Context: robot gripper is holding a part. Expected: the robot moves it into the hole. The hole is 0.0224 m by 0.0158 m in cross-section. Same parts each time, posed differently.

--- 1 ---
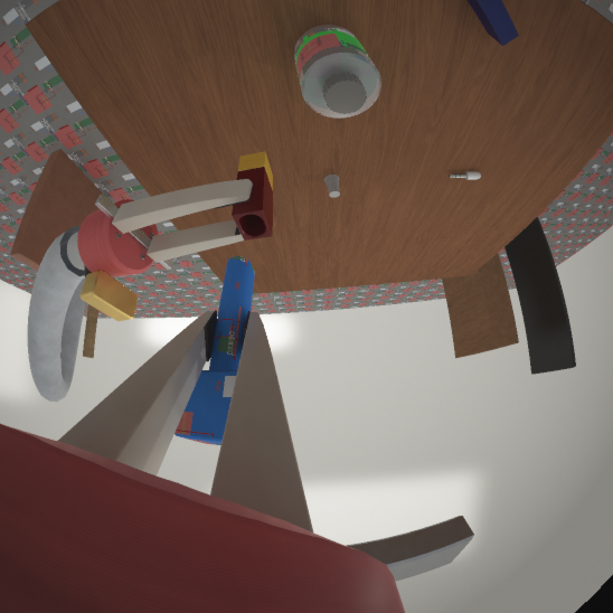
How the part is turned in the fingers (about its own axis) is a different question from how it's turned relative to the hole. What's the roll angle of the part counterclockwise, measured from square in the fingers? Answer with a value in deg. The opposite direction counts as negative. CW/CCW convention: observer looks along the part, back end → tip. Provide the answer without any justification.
17

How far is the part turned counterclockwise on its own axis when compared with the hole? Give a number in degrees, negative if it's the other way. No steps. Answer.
3
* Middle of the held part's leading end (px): (241, 266)
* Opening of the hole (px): (252, 226)
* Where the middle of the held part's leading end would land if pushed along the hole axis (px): (244, 227)

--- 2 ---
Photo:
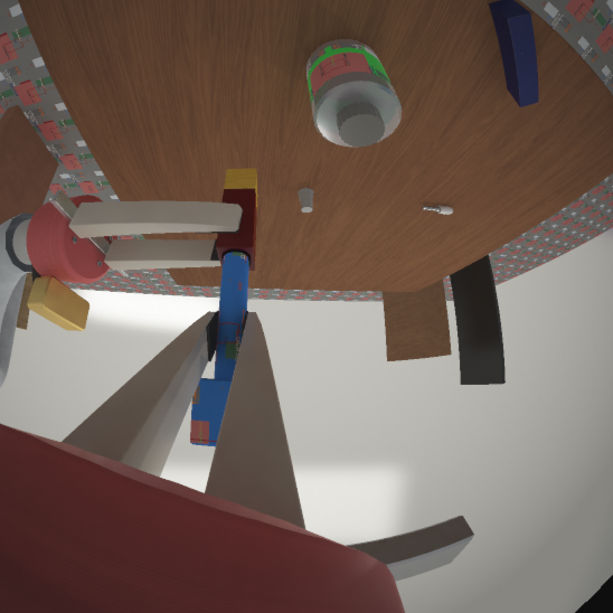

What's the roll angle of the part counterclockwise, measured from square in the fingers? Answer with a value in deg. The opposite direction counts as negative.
0

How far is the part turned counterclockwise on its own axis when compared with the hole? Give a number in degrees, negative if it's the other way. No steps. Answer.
0
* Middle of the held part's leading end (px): (236, 260)
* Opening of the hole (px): (236, 259)
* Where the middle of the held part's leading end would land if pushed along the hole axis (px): (236, 259)

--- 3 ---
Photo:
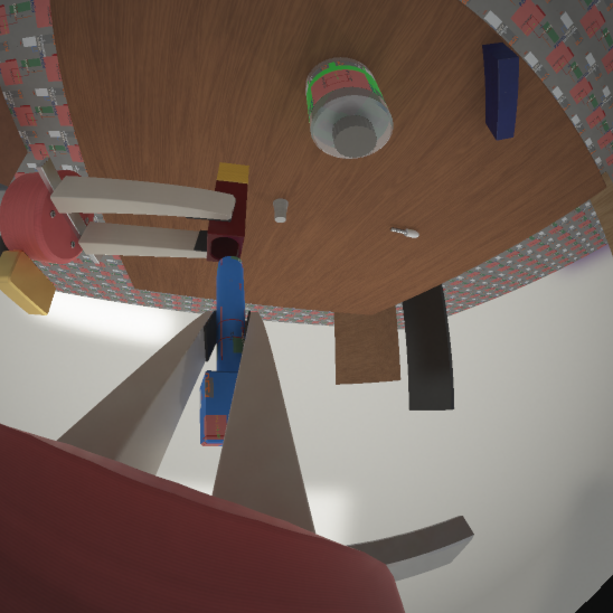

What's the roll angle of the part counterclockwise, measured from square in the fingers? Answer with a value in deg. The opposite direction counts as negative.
-17

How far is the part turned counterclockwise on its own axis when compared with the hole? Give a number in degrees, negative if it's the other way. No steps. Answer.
-7
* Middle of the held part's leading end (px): (229, 265)
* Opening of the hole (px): (224, 249)
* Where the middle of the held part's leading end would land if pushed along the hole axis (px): (229, 261)

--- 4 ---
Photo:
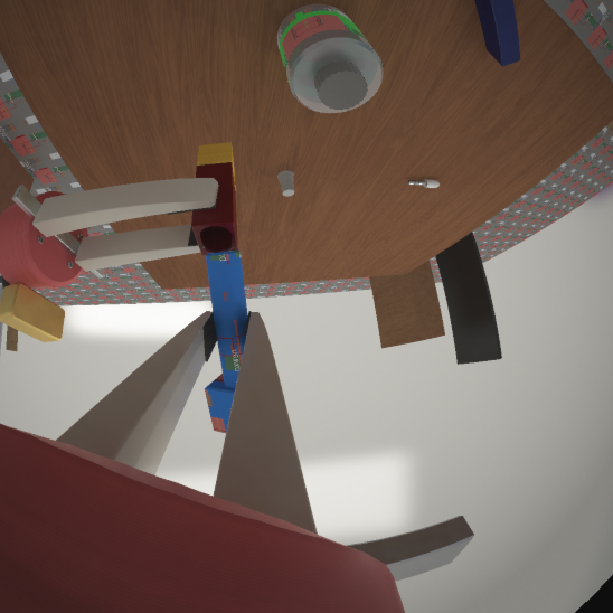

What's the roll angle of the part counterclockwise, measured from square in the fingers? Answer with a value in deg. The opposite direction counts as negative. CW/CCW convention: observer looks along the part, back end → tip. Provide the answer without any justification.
22

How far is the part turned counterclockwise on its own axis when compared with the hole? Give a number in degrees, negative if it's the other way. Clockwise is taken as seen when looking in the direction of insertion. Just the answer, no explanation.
26
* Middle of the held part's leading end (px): (223, 251)
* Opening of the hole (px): (216, 240)
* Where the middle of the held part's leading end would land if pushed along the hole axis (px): (223, 241)

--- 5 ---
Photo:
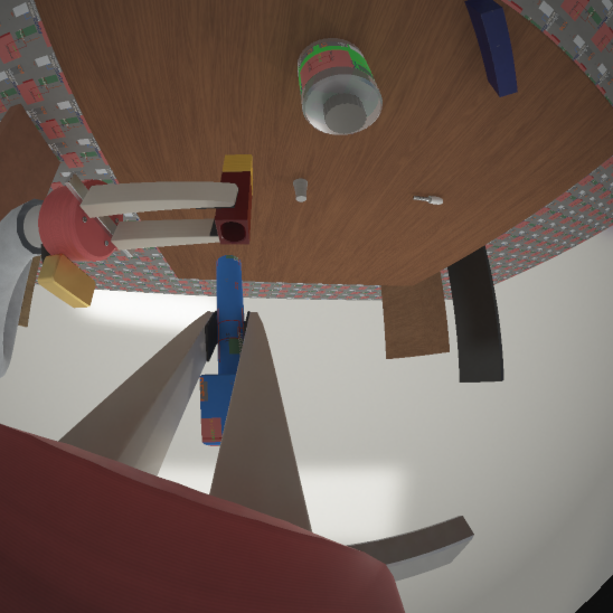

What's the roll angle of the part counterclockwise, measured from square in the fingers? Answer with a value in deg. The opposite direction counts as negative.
-4

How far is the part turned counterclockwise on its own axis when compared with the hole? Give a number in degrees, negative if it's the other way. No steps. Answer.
-5
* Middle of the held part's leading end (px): (228, 264)
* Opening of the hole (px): (232, 232)
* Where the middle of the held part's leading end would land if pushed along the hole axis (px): (231, 231)

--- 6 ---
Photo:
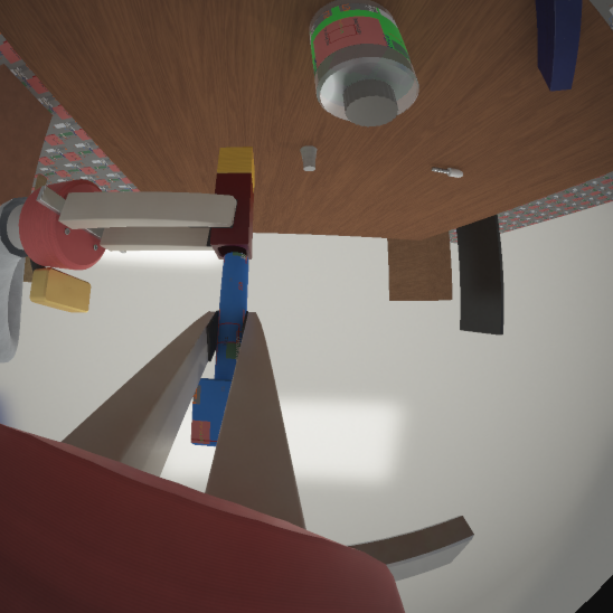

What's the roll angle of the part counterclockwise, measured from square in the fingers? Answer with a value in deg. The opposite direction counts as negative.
-2

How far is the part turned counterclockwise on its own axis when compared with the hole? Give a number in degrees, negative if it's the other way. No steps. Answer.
-2
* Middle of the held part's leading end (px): (236, 260)
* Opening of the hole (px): (232, 252)
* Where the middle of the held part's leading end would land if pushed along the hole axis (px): (236, 256)

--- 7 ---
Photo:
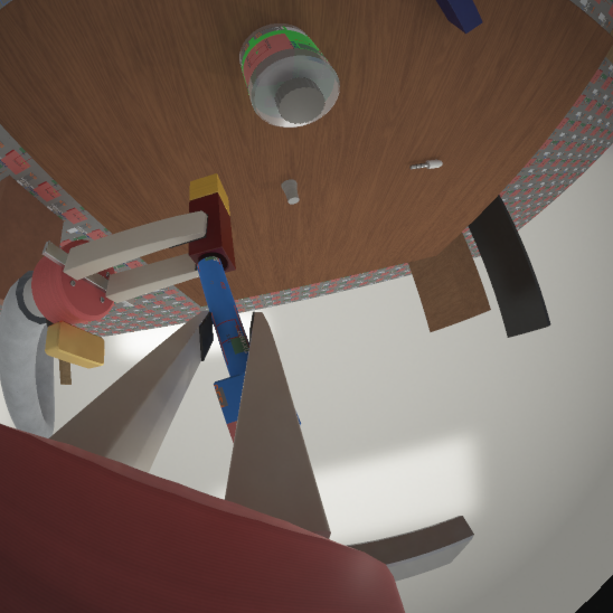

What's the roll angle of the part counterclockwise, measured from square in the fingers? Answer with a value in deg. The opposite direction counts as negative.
1

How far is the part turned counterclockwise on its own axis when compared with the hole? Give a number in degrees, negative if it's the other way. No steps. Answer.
-12
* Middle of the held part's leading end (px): (209, 266)
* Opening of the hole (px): (213, 263)
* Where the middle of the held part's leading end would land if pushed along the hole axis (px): (209, 263)

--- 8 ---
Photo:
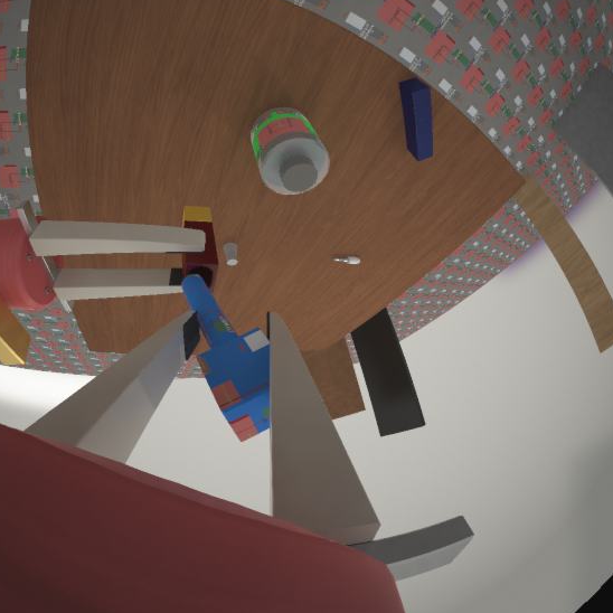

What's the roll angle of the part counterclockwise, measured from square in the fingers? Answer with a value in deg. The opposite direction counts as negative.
11

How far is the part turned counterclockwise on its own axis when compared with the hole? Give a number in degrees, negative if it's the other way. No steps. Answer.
20
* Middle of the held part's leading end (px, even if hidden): (193, 287)
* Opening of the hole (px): (200, 279)
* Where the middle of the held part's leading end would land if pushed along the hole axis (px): (193, 283)
